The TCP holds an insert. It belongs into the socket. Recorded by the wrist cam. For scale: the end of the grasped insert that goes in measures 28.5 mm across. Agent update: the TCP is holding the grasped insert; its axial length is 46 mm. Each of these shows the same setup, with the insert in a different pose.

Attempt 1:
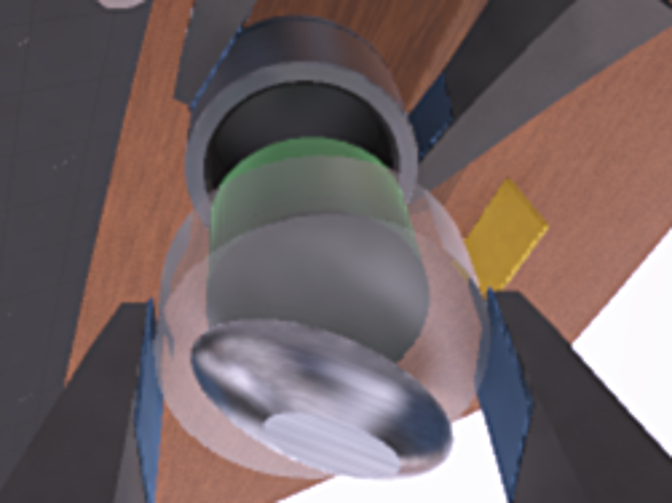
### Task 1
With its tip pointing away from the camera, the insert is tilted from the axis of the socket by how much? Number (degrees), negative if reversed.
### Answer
0
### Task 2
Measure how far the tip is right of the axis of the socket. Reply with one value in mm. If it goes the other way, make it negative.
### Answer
0.0
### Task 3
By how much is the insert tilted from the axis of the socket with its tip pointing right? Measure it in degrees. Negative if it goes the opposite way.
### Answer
0
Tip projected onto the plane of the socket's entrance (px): (302, 171)
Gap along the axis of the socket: 15.4 mm

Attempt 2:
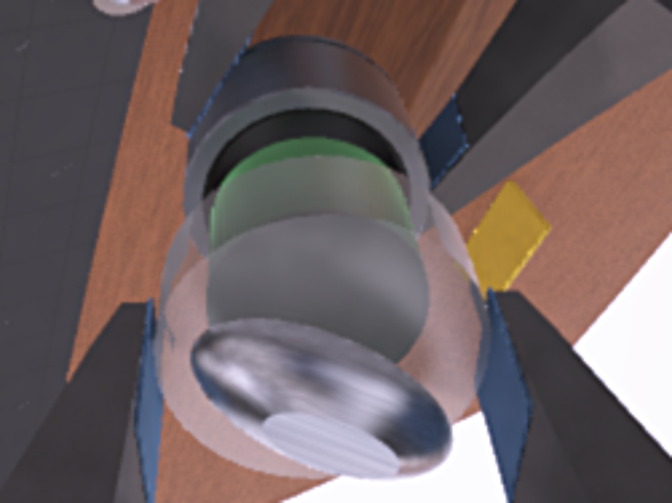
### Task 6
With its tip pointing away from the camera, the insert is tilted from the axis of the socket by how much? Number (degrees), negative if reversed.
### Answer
0
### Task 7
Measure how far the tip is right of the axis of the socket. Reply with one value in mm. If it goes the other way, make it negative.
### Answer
0.0
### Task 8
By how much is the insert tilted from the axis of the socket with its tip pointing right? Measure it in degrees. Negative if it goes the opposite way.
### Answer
0
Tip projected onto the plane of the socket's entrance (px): (306, 203)
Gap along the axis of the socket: 5.3 mm
